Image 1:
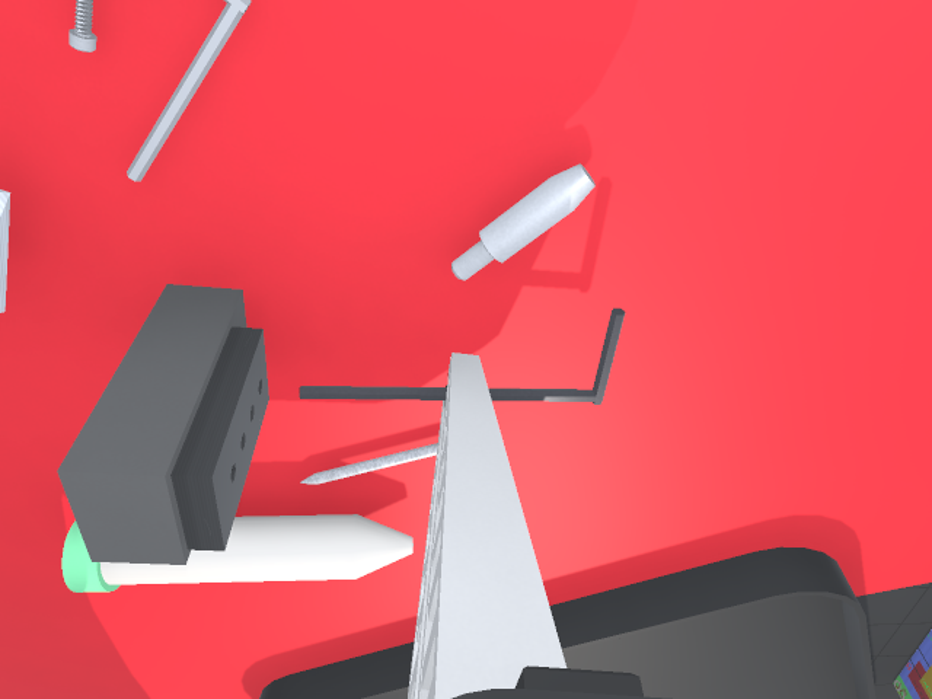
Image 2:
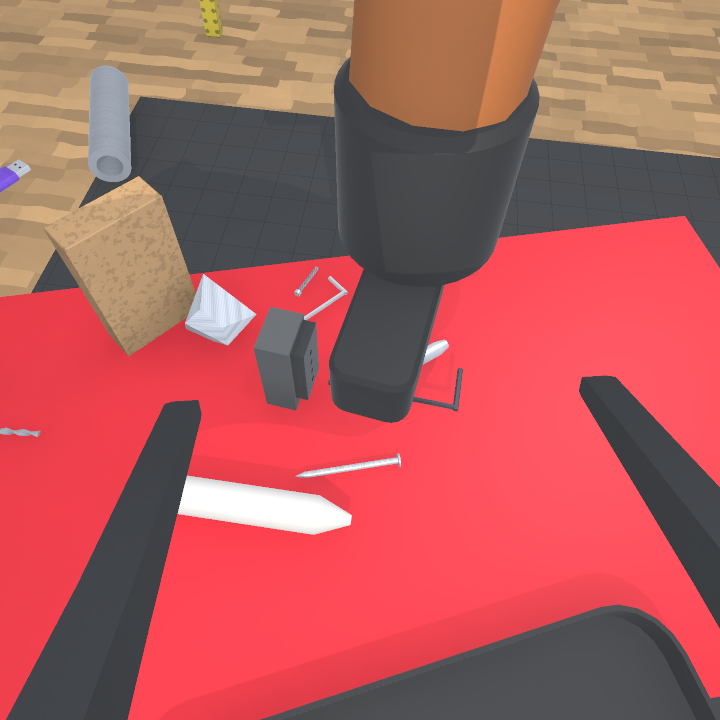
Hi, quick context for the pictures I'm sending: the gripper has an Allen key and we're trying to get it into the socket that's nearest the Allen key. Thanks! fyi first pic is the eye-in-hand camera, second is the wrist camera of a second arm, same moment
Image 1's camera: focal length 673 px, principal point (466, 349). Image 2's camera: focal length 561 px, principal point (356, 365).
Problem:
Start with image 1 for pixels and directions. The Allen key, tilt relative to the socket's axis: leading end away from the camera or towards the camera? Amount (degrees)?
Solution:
1 degree away
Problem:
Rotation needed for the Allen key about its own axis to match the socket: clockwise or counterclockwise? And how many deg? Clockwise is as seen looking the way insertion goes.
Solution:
Can't tell exactly from this view: probably between 33 degrees clockwise and 9 degrees counterclockwise. I'd look again from closer, or from another side.
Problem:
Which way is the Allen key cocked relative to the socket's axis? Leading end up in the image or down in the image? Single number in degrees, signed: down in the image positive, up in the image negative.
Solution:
3
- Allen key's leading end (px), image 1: (300, 392)
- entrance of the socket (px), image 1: (260, 386)
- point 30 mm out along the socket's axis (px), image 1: (384, 394)
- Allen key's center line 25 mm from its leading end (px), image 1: (402, 393)
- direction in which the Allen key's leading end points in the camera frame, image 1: [-1.00, -0.02, -0.08]
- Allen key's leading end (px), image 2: (328, 382)
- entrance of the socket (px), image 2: (312, 378)
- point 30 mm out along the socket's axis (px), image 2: (363, 390)
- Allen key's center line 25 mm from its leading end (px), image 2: (370, 390)
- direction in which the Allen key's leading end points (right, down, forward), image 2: [-0.98, -0.19, 0.06]
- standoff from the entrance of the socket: 9.6 mm
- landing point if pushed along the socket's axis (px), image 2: (312, 378)
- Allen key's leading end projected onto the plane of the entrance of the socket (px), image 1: (260, 389)
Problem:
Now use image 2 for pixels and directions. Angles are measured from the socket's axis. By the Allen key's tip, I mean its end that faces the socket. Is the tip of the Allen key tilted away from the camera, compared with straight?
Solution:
No
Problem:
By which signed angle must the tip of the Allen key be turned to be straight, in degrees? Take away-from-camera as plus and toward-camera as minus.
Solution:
+2°
